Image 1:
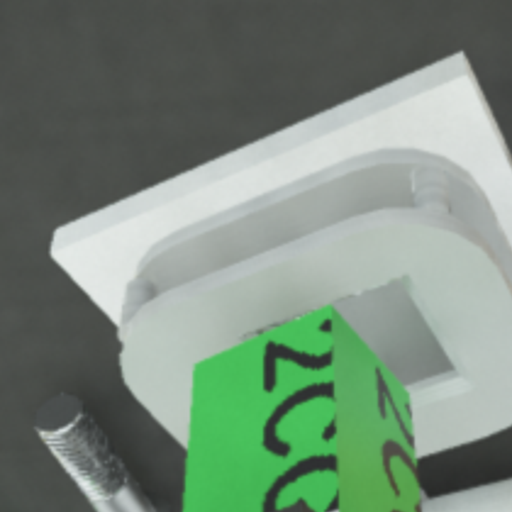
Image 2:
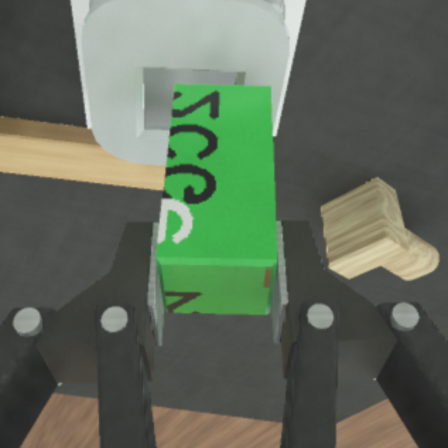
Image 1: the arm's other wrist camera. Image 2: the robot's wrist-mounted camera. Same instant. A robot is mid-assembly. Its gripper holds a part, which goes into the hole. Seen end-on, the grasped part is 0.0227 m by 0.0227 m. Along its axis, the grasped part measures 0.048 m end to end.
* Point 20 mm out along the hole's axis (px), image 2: [186, 167]
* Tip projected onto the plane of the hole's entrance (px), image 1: [304, 339]
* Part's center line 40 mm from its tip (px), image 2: [217, 256]
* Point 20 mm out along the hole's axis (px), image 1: [366, 467]
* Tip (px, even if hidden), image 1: [304, 374]

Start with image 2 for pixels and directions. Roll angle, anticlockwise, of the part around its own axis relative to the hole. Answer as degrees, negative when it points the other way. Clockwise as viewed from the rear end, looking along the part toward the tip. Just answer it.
4

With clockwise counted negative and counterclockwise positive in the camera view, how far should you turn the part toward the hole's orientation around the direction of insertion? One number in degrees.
-4°
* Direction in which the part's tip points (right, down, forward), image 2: [0.01, -0.75, 0.67]
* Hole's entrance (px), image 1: [361, 363]
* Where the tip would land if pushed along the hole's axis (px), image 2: [222, 94]
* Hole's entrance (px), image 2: [188, 107]
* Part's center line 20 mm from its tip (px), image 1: [306, 488]

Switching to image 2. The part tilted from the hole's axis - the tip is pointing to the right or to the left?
Right

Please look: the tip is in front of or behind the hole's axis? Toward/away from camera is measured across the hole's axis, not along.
In front
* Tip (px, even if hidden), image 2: [222, 114]

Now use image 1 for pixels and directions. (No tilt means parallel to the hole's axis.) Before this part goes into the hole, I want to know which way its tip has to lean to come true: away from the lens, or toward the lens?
Away from the lens
